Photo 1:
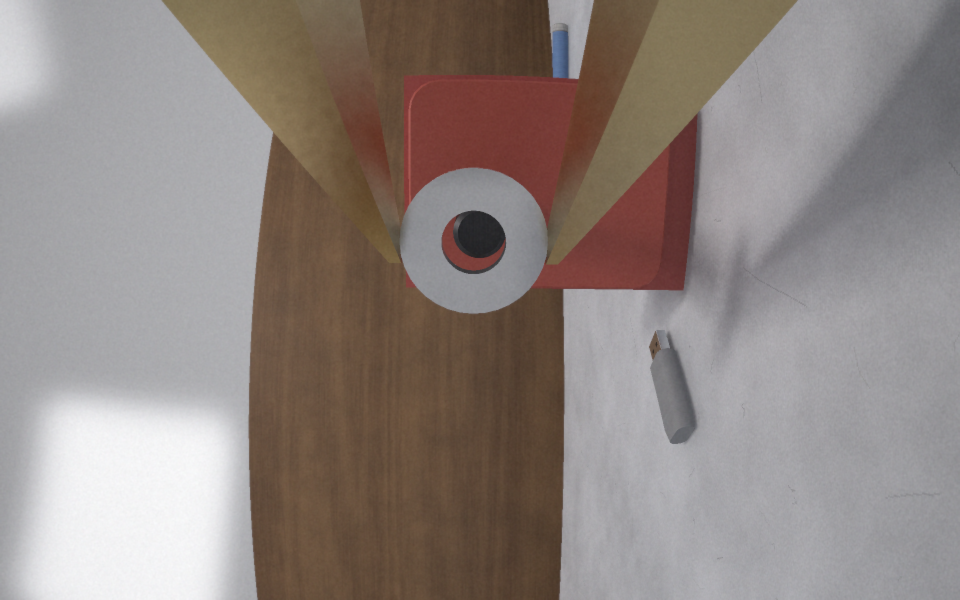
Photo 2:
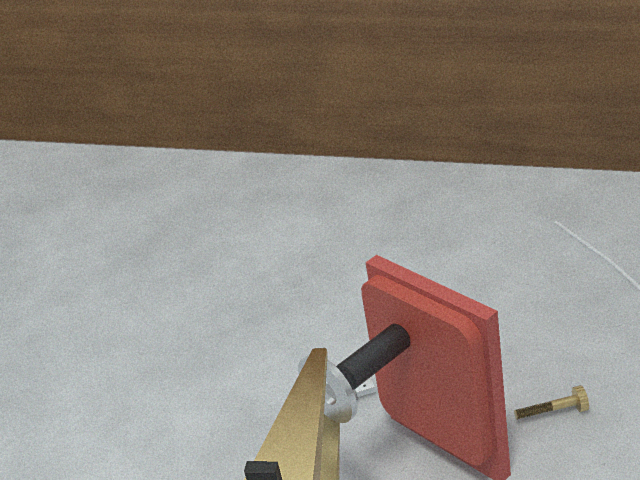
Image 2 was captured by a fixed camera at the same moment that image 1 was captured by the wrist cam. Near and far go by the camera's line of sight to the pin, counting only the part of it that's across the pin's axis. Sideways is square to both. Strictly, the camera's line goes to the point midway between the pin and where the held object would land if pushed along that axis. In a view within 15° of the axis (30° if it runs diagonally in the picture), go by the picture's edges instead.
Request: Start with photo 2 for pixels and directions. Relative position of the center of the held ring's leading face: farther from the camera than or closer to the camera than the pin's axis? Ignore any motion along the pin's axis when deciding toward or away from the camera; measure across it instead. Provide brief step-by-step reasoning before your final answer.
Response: Leading end at (330, 386), pin at (344, 378)
Gap along the axis ≈ 9.1 mm
Pushed straight on, it lands at (343, 376)
Its miss has a component of 1.0 px closer to the camera
Scale that way ≈ 0.91 px/mm
Offset = 1.0 / 0.91 = 1.1 mm
Answer: Closer
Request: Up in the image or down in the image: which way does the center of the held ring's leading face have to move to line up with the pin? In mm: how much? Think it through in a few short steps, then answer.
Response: Leading end at (330, 386), pin at (344, 378)
Gap along the axis ≈ 9.1 mm
Pushed straight on, it lands at (343, 376)
Its miss has a component of 2.5 px up in the image
Scale that way ≈ 2.03 px/mm
Offset = 2.5 / 2.03 = 1.2 mm
Answer: Down, 1.2 mm
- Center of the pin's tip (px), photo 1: (479, 233)
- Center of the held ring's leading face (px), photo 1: (473, 239)
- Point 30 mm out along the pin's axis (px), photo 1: (480, 256)
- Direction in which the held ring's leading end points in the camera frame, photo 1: [-0.01, -0.30, 0.95]
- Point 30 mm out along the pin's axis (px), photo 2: (300, 412)
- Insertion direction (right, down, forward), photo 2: [0.72, -0.48, 0.50]
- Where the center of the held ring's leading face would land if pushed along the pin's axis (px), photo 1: (473, 233)
